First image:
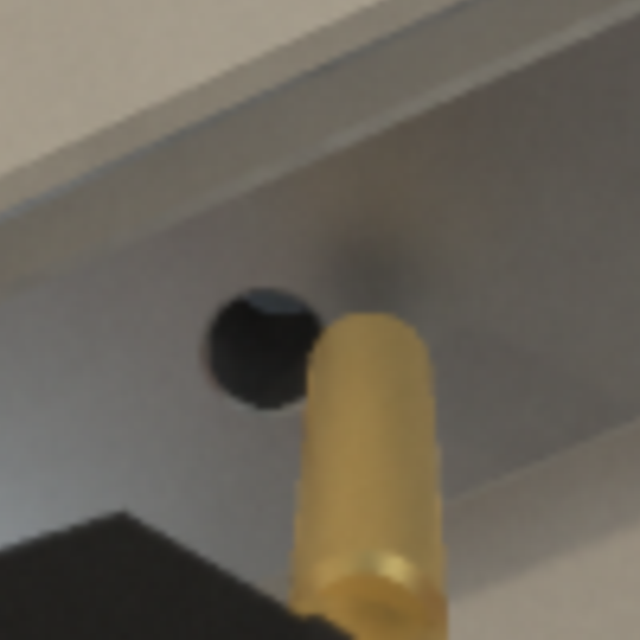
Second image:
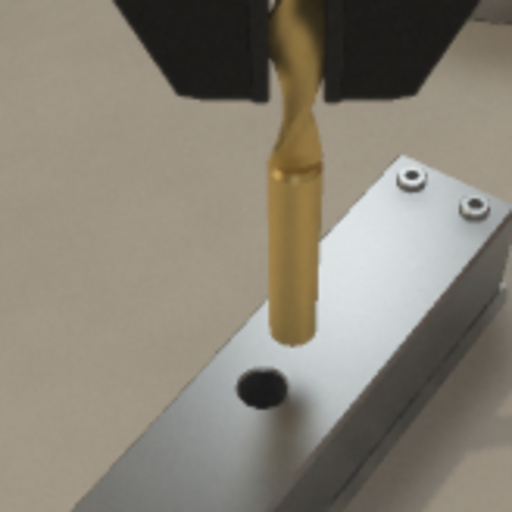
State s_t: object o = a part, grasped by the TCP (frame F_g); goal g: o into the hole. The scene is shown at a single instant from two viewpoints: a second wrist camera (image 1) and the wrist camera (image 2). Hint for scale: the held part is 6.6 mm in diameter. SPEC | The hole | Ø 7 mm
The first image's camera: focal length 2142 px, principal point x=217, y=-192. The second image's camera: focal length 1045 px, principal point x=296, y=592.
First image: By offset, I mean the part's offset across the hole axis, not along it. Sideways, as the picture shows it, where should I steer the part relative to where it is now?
Further left
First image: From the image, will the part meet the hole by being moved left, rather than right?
Yes
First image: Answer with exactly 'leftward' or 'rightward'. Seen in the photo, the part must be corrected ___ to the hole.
leftward
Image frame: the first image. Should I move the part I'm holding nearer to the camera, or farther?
I should move it farther.
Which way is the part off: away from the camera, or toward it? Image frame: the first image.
toward
